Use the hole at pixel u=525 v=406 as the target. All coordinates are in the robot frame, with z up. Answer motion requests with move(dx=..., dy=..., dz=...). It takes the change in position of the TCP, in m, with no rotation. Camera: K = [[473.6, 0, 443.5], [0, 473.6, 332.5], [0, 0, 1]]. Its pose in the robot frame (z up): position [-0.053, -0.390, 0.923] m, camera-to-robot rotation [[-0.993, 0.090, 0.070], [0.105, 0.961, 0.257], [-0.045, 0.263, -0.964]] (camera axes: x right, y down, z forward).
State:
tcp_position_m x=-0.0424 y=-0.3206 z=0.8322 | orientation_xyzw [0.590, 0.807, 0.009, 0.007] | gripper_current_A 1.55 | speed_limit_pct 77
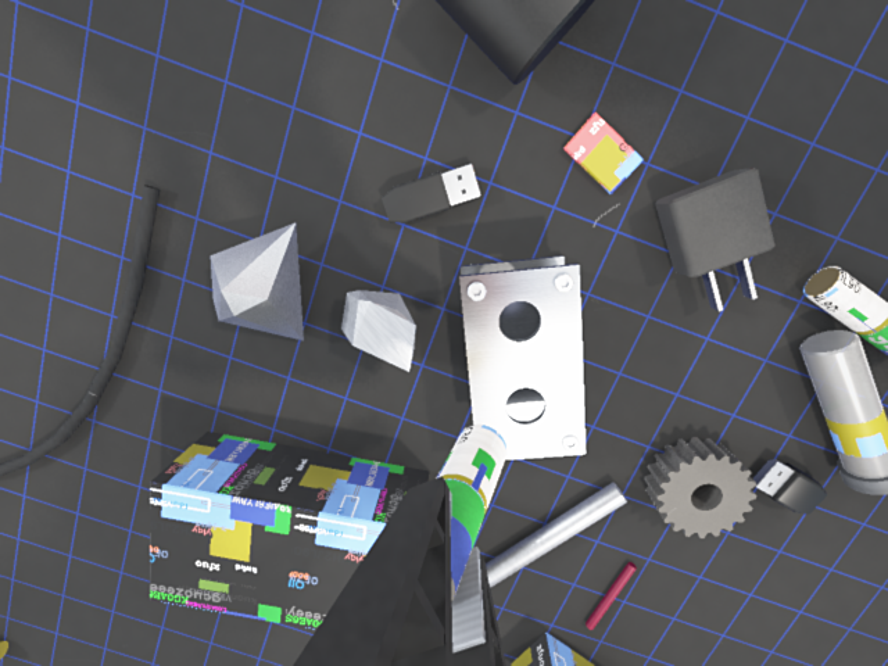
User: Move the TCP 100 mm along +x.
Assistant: move(dx=0.1000, dy=0.0000, dz=0.0000)
